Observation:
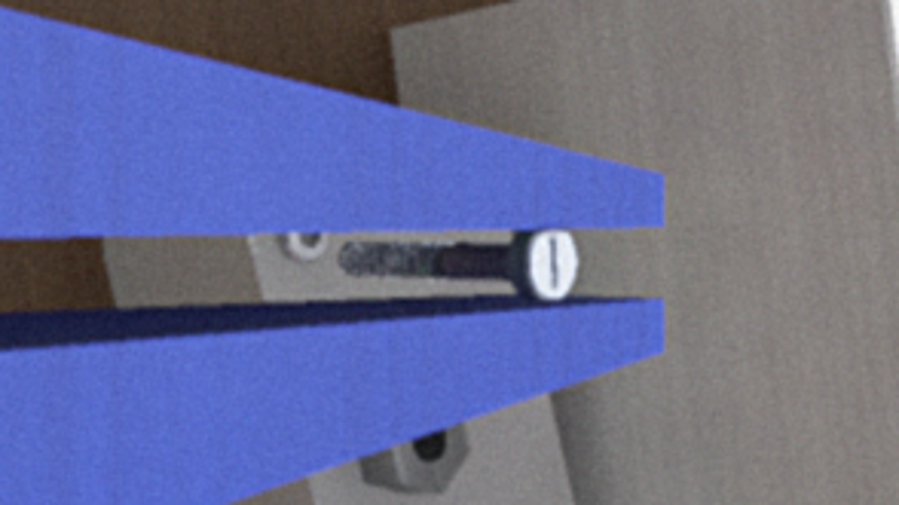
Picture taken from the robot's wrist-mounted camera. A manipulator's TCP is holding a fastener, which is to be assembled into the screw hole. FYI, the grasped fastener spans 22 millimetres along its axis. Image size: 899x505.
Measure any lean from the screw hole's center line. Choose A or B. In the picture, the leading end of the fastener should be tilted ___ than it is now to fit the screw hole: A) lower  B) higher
A
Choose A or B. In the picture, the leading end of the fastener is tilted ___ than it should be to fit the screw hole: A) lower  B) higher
B
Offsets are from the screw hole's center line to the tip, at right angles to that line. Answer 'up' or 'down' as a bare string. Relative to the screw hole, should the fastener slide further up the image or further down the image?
down
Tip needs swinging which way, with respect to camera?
Away from the camera.
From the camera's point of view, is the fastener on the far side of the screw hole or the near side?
The near side
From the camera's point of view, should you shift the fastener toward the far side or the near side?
The far side
